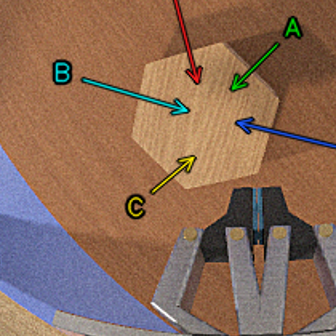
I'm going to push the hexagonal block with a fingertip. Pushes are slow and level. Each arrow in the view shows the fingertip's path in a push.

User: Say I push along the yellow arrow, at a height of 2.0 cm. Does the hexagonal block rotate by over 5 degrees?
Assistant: Yes.
